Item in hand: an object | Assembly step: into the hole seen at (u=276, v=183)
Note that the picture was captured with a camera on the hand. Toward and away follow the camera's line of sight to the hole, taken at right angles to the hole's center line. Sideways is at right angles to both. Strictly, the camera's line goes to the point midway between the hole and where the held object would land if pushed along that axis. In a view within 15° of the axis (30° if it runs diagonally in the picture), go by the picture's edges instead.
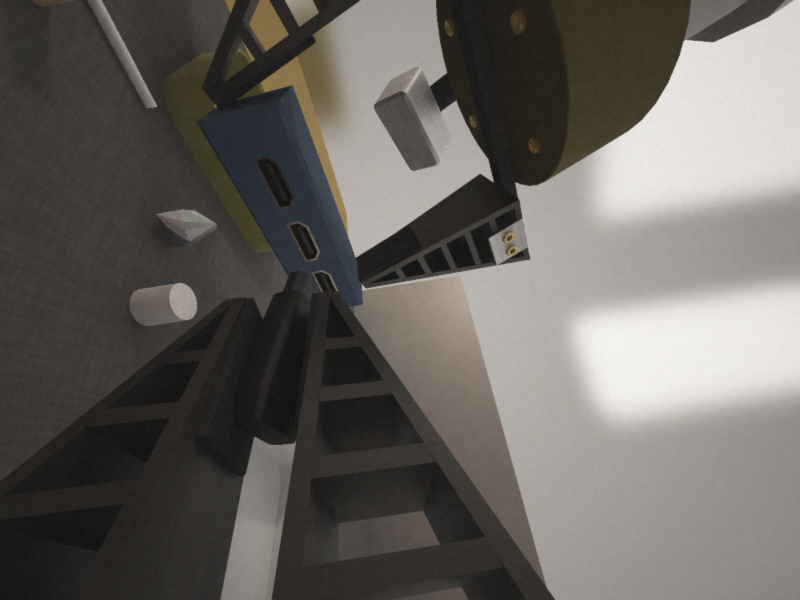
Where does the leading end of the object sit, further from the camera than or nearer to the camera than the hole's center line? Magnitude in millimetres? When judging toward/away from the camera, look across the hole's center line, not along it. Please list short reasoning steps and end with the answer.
Tip at x=310, y=288, hole at x=276, y=183
Gap along the axis ≈ 27.7 mm
Pushed straight in, it lands at x=317, y=237
Its miss has a component of 37.8 px further from the camera
Scale that way ≈ 2.76 px/mm
Offset = 37.8 / 2.76 = 13.7 mm
So: 13.7 mm further

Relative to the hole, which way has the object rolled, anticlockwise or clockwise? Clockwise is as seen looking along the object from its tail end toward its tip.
Anticlockwise

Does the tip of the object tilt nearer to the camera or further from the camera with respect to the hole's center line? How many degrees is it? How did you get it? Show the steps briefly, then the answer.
If it were straight, the object would be seen about 40° from end-on
It's seen about 47° from end-on
Its tail end leans 47 - 40 = 7° further from the camera, so its tip points nearer to the camera
So: 7° nearer

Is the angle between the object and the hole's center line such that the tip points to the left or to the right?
Right

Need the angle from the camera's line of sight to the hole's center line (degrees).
25

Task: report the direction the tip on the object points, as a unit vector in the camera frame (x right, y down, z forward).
[0.01, -0.73, 0.68]
